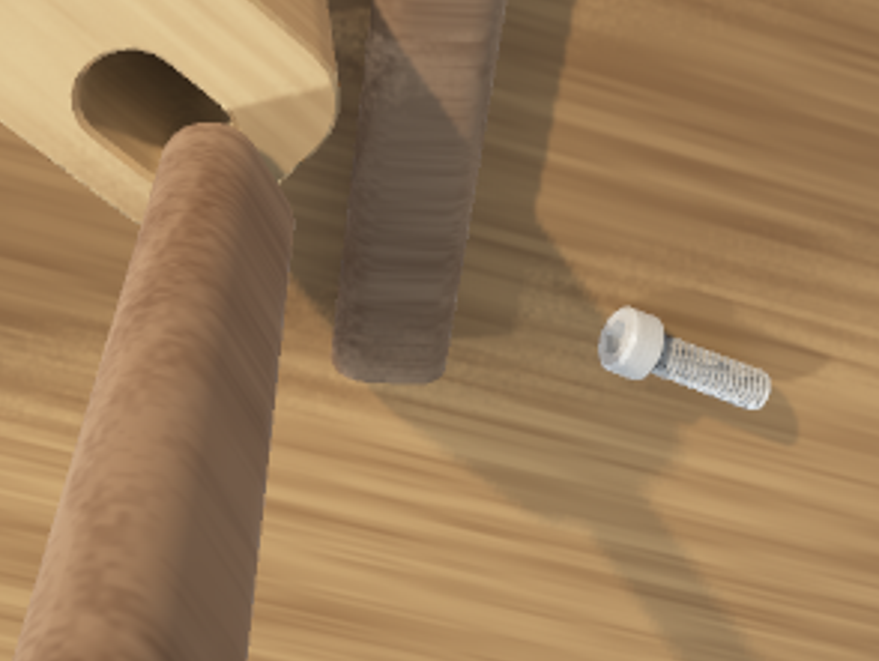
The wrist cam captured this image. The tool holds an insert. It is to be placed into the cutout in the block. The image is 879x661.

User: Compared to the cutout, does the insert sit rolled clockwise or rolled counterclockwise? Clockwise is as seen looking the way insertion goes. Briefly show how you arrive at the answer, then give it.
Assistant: Across its tip, its midline runs from x=183, y=214 to x=272, y=174
Matched to the cutout, that would run from x=193, y=225 to x=262, y=163
So it's rolled about 17° clockwise
Answer: Clockwise
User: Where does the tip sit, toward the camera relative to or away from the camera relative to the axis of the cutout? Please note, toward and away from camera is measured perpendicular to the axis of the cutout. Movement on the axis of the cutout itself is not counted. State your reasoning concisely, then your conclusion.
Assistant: Tip at x=227, y=194, cutout at x=157, y=120
Gap along the axis ≈ 3.3 mm
Pushed straight in, it lands at x=227, y=181
Its miss has a component of 58.5 px away from the camera
Scale that way ≈ 6.63 px/mm
Offset = 58.5 / 6.63 = 8.8 mm
Answer: Away
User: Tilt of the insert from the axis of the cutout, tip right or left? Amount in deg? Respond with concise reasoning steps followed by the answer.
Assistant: Tip at x=227, y=194
50 mm back along its center line: x=180, y=431
If it were straight, that would be at x=230, y=470
The difference has a component of 50.9 px left
At about 10.08 px/mm, that's 50.9 / 10.08 = 5.0 mm
Its tail end leans asin(5.0 / 50) = 6° that way, so its tip points right
Answer: Right, 6 degrees
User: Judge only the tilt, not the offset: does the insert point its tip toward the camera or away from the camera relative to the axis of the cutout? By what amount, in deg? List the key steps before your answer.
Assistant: Tip at x=227, y=194
50 mm back along its center line: x=180, y=431
If it were straight, that would be at x=230, y=470
The difference has a component of 34.4 px toward the camera
At about 7.56 px/mm, that's 34.4 / 7.56 = 4.6 mm
Its tail end leans asin(4.6 / 50) = 5° that way, so its tip points away from the camera
Answer: Away, 5 degrees
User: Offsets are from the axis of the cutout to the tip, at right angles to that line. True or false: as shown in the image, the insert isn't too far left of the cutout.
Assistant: True
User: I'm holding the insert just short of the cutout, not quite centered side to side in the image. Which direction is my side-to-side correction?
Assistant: Leftward.
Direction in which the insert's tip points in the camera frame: [0.10, -0.43, 0.90]
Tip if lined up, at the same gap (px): x=156, y=134
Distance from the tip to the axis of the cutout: 12.8 mm
